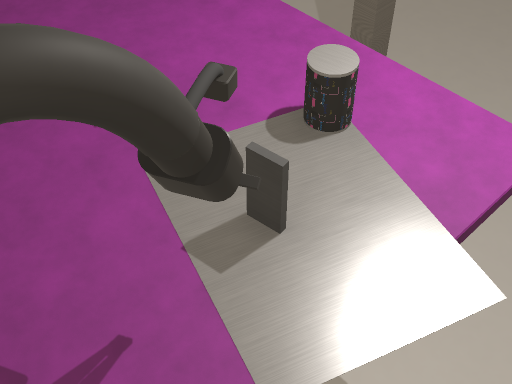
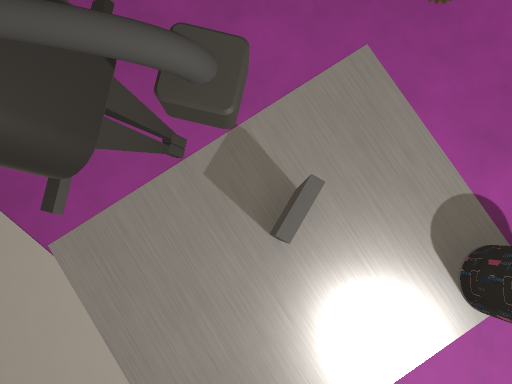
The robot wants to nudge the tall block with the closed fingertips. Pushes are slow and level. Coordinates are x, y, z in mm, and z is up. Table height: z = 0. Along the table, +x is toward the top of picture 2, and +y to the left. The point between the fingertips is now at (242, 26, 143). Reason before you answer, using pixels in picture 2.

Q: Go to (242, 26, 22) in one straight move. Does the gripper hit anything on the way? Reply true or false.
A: Path of the gripper's tip: (180, 148) to (202, 173)
Height above the table: 143 mm to 22 mm
Nothing is in the way.
Answer: false
